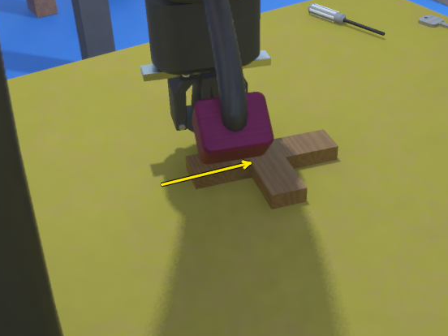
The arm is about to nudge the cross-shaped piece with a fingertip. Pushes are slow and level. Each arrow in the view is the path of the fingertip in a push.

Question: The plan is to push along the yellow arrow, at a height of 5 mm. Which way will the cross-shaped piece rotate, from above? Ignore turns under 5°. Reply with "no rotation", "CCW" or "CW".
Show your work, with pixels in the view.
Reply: The push goes from (161, 184) to (249, 163).
In the view, it goes mostly right.
The center of mass is at (262, 157).
The push's line passes through the center of mass.
Pushing right, through the center of mass, slides it with almost no turn.
Answer: no rotation
